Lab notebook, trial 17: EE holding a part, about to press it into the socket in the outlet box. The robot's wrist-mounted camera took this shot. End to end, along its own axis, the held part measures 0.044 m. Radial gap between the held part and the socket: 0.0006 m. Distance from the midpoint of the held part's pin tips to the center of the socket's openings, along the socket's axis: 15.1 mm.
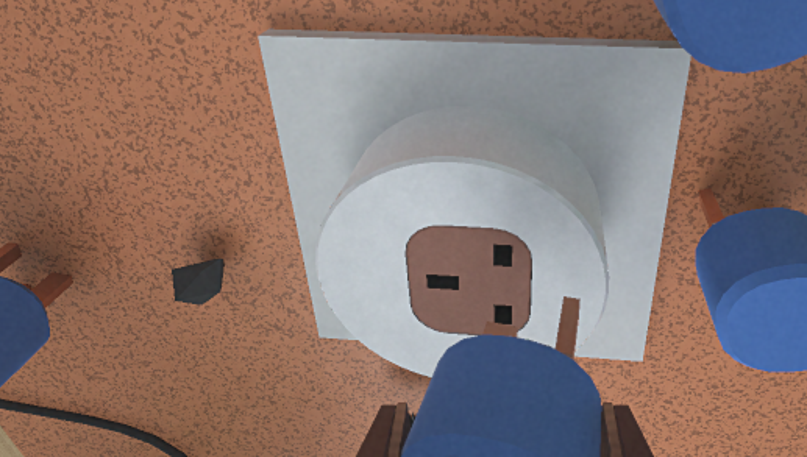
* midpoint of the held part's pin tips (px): (531, 333)
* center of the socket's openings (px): (469, 283)
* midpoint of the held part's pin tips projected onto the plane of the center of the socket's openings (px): (533, 288)
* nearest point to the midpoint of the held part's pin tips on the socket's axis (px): (460, 328)
